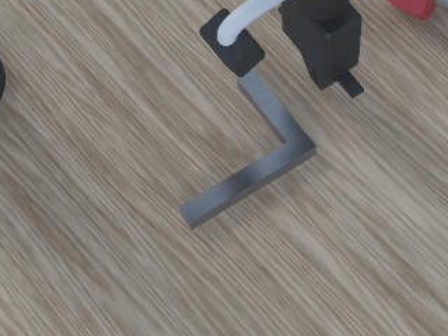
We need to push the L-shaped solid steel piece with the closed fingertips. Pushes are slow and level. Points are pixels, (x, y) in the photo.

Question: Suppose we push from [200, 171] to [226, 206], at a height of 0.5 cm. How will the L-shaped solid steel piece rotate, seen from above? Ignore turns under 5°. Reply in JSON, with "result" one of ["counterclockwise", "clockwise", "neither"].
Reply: {"result": "counterclockwise"}
